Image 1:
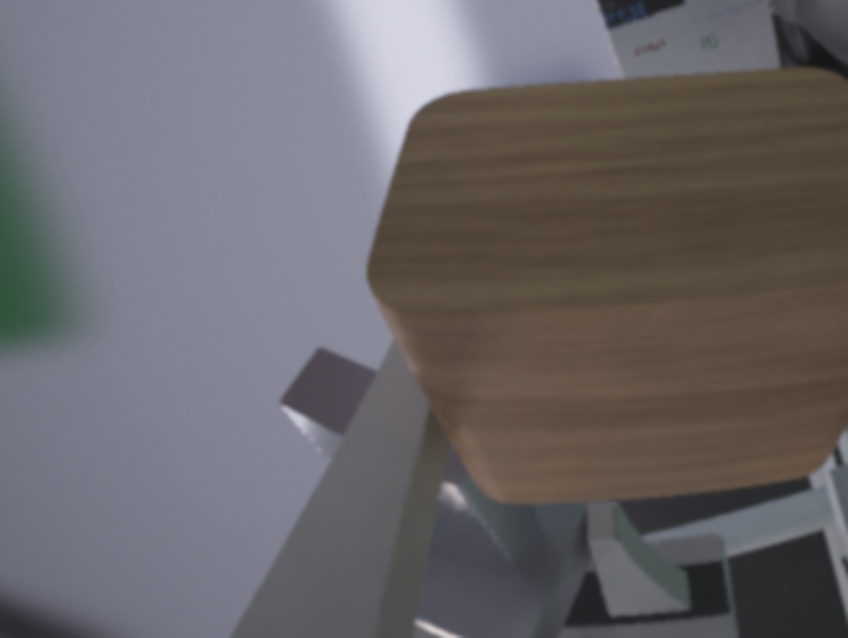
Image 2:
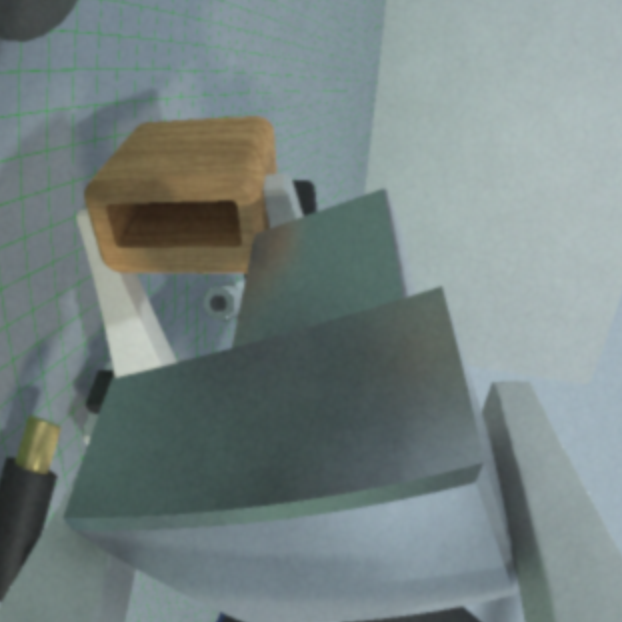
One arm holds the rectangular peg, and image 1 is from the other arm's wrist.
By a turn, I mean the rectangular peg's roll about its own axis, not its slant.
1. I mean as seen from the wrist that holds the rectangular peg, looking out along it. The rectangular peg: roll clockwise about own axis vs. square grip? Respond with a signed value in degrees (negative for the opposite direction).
-22

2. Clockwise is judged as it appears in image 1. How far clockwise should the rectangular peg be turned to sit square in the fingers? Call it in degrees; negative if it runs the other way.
-22
